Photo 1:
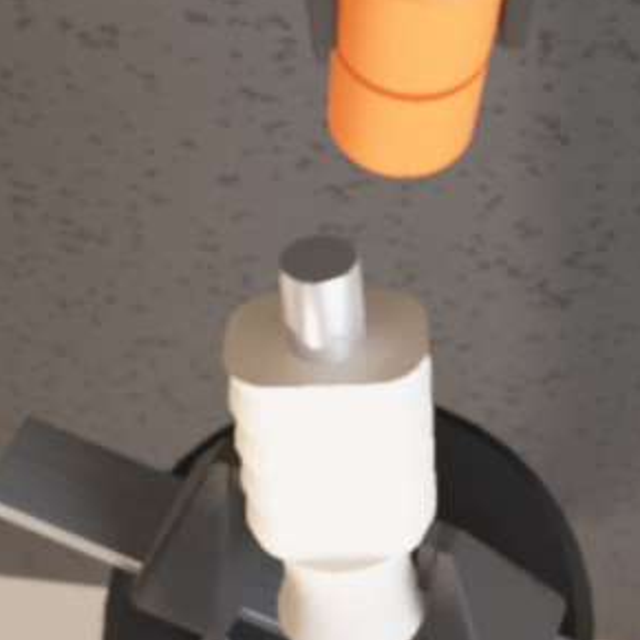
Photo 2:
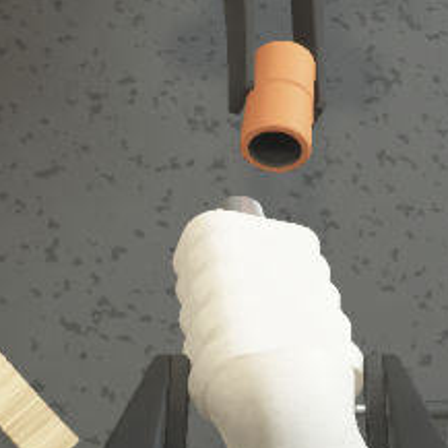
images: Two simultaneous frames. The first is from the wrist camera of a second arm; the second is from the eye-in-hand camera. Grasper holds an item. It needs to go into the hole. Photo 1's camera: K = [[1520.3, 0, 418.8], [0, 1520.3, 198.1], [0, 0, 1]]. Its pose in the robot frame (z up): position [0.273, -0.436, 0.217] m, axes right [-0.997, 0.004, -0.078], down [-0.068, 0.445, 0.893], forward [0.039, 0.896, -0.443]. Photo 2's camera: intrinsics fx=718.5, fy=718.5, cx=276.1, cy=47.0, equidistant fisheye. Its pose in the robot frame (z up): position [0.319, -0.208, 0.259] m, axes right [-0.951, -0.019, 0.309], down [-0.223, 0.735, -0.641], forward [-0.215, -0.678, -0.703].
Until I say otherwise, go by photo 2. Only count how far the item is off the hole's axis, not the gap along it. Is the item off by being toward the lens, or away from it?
Toward the lens, 6 mm.
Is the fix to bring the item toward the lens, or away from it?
Away from the lens, 6 mm.
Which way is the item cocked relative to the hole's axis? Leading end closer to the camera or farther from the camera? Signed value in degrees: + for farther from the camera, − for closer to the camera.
18
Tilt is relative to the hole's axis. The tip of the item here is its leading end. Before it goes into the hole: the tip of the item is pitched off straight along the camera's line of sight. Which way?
Away from the lens
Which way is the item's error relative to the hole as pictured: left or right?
Left
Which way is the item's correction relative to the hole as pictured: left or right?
Right
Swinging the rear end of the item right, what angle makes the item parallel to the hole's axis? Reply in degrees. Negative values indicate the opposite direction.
-13
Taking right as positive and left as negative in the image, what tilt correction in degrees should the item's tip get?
13°
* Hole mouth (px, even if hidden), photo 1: (400, 117)
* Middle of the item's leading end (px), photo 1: (318, 259)
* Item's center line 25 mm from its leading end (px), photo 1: (333, 411)
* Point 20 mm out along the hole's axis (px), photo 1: (385, 216)
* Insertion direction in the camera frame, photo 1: [0.10, -0.53, -0.84]
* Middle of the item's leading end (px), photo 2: (237, 215)
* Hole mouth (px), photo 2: (275, 149)
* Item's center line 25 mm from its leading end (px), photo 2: (259, 306)
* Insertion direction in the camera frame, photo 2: [0.07, -0.63, 0.77]
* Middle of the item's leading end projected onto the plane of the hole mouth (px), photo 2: (249, 126)
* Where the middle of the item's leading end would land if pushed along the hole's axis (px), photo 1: (327, 146)
